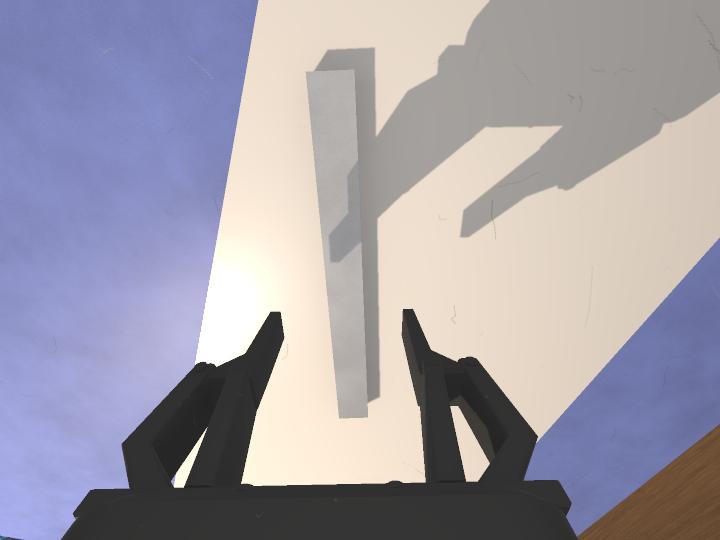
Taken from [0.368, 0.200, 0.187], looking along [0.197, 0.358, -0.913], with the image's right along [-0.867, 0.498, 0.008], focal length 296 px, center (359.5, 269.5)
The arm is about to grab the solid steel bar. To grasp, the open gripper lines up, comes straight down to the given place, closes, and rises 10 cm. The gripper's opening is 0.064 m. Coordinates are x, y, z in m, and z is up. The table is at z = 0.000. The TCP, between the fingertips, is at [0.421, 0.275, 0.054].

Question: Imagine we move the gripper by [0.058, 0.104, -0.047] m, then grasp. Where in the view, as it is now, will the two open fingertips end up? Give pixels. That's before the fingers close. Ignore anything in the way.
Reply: [312, 410] and [387, 409]

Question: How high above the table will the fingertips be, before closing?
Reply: 0.007 m

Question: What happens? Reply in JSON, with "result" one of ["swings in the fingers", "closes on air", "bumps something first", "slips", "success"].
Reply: {"result": "swings in the fingers"}

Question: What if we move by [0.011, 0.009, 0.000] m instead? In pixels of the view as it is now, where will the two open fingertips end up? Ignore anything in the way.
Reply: [275, 344] and [391, 342]

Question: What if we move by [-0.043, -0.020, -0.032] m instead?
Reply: [335, 237] and [445, 235]

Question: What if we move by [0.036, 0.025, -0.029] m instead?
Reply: [271, 349] and [365, 347]
